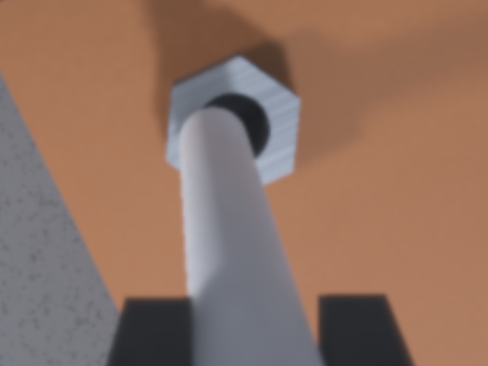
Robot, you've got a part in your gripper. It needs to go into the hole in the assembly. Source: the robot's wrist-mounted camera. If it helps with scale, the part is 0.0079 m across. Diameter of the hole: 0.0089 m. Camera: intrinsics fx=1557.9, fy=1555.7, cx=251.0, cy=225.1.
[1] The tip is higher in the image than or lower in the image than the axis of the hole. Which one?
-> lower
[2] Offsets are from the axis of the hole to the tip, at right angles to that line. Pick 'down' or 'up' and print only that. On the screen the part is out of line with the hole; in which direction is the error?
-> down
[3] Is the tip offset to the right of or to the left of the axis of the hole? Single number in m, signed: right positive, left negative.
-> -0.0024
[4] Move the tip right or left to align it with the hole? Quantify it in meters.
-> right, 0.0024 m
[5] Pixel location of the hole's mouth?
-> (232, 130)
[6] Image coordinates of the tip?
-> (213, 141)
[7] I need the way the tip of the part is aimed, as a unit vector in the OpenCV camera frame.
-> [-0.05, -0.21, 0.98]
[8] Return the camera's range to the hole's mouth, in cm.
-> 18.4 cm
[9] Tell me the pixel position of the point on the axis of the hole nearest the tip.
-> (233, 133)
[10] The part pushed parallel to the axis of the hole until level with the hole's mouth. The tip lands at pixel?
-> (212, 138)
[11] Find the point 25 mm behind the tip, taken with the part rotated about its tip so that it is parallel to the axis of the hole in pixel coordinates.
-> (220, 180)
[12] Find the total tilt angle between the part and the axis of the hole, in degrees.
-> 0.0°
